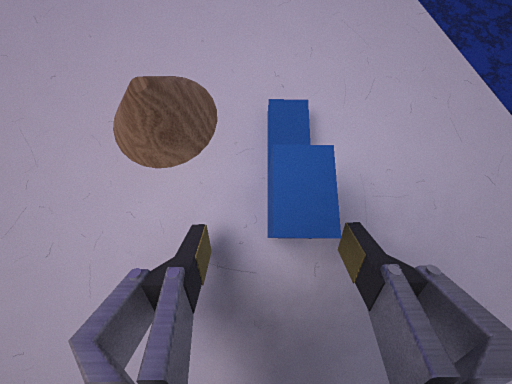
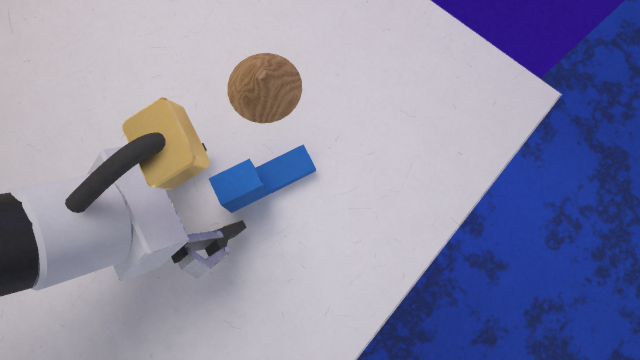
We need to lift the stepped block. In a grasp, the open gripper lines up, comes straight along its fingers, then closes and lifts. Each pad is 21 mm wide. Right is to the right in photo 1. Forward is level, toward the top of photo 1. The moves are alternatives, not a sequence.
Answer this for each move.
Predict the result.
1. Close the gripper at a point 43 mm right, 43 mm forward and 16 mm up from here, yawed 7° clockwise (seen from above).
A finger hits the stepped block on the way in.
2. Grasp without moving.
It's held firmly, and lifts cleanly.
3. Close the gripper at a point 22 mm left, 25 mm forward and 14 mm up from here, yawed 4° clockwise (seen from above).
A finger hits the stepped block on the way in.
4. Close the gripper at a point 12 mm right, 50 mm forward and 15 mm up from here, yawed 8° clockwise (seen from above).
It's held firmly, and lifts cleanly.
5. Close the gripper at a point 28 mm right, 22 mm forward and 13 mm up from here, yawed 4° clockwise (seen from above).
It's held firmly, and lifts cleanly.
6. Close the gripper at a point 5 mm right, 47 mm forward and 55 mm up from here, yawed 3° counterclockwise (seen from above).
The fingers miss it, and close on air.
